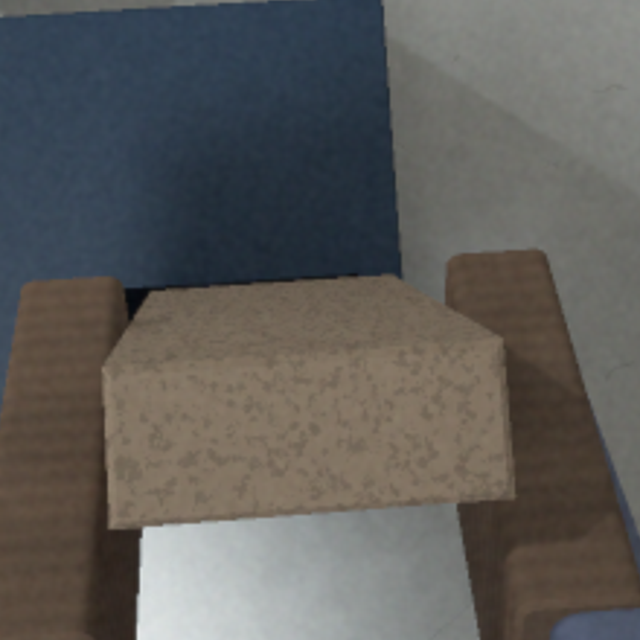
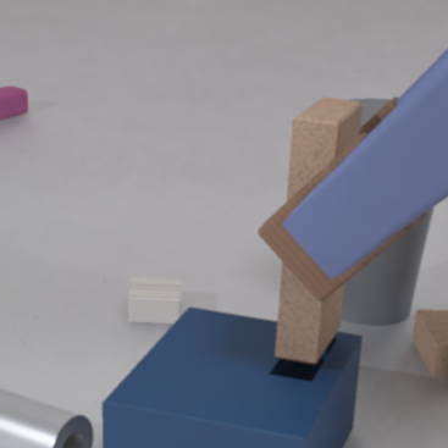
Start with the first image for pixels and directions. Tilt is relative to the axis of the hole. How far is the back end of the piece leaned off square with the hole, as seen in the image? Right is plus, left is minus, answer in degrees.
2°

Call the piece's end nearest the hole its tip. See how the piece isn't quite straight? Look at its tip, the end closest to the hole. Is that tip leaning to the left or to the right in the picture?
Left

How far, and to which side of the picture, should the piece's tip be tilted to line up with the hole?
2° to the right

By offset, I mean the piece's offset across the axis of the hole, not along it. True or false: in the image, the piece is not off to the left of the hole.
True

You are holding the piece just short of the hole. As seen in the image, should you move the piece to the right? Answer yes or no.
No
